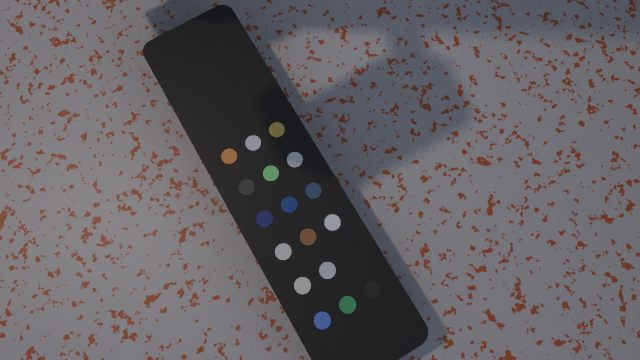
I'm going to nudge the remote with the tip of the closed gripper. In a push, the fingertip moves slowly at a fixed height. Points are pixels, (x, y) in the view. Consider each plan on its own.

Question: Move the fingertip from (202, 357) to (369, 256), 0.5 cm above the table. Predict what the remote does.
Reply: It slides, and turns counterclockwise by about 30° (seen from above).

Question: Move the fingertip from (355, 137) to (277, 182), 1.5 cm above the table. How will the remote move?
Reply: It slides along with almost no turn.

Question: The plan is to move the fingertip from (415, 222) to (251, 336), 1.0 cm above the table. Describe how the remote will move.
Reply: It slides, and turns clockwise by about 40° (seen from above).

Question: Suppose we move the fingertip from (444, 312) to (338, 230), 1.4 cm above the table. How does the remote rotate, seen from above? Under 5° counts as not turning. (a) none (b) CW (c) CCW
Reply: b

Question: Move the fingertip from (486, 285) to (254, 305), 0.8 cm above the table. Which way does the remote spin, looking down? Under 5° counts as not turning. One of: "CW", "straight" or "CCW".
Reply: CW
